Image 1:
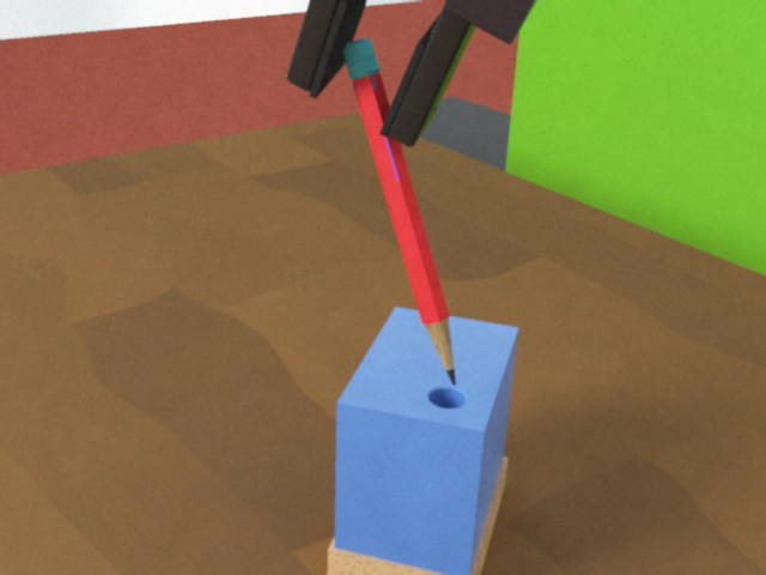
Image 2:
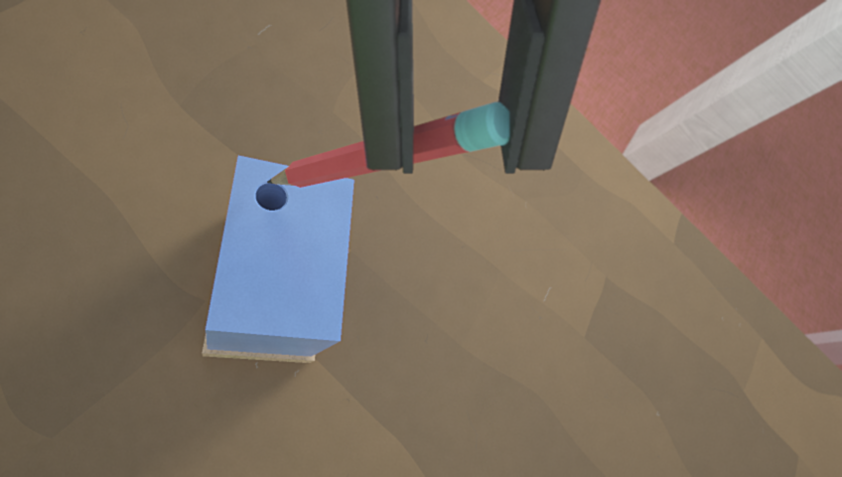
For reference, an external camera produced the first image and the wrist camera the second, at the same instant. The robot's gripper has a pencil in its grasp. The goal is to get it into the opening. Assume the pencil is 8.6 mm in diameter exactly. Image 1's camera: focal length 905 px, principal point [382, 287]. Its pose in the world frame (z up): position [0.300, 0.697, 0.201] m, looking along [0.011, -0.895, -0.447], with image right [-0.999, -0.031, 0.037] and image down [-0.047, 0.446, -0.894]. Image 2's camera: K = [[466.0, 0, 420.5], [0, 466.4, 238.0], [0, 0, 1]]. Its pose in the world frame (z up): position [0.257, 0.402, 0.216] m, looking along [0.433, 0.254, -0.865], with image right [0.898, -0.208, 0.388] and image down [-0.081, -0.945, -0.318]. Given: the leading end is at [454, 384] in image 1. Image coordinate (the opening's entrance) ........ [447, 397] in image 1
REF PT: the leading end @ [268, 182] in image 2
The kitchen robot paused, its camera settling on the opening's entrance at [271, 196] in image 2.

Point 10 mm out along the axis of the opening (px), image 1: [450, 368]
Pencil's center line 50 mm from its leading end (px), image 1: [406, 219]
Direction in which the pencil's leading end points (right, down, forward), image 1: [0.28, 0.95, 0.13]
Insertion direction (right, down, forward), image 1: [-0.04, 0.89, 0.45]
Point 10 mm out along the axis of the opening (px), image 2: [274, 184]
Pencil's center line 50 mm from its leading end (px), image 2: [351, 160]
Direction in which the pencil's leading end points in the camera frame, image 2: [-0.70, 0.03, 0.71]
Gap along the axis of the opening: 6.2 mm
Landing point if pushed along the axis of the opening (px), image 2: [266, 189]
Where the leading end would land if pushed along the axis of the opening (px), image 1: [453, 402]

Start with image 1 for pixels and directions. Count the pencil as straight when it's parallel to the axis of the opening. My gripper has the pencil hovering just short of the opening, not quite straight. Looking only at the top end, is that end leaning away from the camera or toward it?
Away from the camera.

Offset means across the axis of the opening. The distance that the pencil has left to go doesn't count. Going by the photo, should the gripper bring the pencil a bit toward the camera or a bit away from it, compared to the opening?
A bit away from the camera, 2.7 mm.

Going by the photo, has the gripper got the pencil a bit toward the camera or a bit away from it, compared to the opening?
A bit toward the camera, 2.7 mm.

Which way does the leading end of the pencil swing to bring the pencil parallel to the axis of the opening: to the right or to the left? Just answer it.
Left

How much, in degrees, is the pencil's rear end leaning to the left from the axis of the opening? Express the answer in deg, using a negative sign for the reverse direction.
+20

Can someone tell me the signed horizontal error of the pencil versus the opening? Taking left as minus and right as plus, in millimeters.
+1.7 mm

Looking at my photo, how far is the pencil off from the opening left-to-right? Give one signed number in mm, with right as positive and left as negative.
+1.7 mm

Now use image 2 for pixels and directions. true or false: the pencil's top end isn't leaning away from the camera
true

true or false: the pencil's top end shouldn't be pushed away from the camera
false

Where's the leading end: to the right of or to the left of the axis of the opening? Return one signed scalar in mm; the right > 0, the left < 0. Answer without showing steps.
-2.3

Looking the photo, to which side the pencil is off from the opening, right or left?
Left
